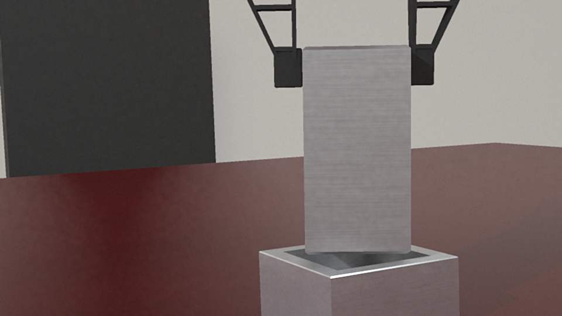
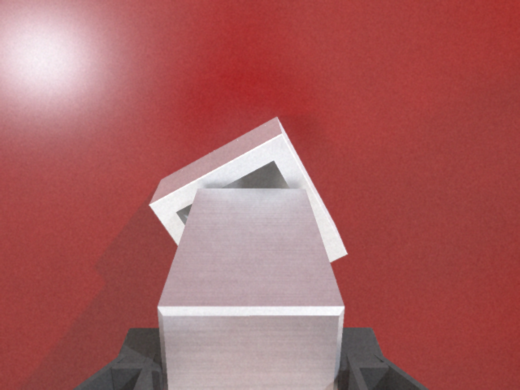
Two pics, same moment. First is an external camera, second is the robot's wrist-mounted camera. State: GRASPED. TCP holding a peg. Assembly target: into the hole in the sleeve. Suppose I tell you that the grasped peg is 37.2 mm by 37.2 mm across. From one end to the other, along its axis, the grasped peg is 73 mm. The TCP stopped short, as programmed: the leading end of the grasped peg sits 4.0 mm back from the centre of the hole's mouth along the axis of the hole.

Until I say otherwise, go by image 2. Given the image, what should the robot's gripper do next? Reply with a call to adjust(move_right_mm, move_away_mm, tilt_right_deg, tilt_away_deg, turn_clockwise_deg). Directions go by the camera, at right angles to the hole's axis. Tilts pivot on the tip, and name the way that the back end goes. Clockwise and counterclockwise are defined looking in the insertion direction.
adjust(0.0, -0.1, 1, 2, -29)

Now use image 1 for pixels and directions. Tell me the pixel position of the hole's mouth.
(354, 253)

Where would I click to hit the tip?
(354, 243)

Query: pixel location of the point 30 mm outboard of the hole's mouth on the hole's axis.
(352, 174)

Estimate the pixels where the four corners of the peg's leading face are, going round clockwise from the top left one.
(307, 233), (395, 232), (407, 253), (308, 254)

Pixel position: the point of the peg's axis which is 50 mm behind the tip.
(353, 110)

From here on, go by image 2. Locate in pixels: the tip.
(251, 236)

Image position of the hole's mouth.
(251, 230)

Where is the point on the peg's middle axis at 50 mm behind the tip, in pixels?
(251, 319)

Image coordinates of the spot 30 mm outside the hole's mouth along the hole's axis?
(253, 274)

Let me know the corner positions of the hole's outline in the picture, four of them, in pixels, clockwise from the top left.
(175, 212), (273, 160), (323, 248), (231, 293)

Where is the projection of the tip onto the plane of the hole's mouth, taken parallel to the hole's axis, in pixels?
(251, 231)

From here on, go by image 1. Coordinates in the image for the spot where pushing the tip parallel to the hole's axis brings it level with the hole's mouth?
(354, 253)
